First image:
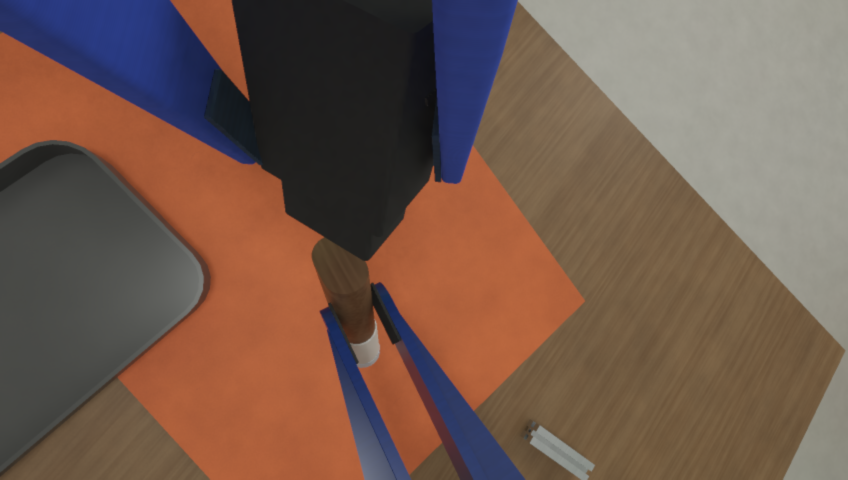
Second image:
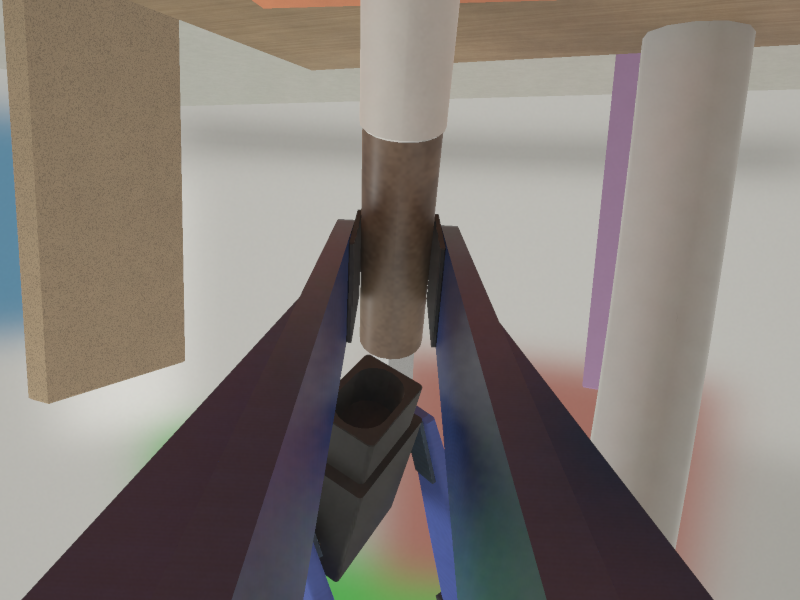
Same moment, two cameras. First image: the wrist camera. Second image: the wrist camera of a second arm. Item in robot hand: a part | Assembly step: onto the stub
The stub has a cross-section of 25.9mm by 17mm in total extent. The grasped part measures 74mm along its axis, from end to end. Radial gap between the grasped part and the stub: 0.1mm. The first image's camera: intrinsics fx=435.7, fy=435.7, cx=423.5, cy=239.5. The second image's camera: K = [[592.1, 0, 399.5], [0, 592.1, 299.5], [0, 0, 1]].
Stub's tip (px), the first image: (339, 263)
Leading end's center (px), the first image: (346, 214)
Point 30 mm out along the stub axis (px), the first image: (329, 218)
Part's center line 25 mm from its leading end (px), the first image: (348, 157)
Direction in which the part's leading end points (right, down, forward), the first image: [-0.18, 0.57, 0.80]
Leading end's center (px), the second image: (369, 396)
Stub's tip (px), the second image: (391, 326)
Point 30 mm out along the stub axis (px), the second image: (387, 399)
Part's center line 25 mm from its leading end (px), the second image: (357, 445)
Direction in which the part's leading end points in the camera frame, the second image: [0.20, -0.75, -0.63]
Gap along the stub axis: 28.9 mm
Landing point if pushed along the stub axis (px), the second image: (372, 326)
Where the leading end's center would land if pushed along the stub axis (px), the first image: (353, 257)
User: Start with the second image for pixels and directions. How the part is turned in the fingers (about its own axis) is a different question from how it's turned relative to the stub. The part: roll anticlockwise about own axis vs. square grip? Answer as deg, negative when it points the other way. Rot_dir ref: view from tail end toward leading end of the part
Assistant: -22.9
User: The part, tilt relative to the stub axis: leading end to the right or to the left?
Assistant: Right
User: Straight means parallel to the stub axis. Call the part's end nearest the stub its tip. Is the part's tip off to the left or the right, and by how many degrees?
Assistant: The right, 8.4°
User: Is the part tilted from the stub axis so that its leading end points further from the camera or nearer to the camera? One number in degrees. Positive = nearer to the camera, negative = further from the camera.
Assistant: 0.9
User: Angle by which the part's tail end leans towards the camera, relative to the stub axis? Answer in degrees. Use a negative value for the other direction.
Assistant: -0.9
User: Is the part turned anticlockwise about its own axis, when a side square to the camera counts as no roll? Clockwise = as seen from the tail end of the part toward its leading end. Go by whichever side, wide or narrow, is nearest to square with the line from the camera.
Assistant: Yes
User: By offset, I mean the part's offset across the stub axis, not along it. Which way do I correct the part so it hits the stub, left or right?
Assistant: right
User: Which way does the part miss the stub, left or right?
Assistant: left
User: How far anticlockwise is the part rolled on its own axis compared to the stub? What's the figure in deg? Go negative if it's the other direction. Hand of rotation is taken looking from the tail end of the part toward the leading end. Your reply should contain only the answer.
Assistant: 28.5
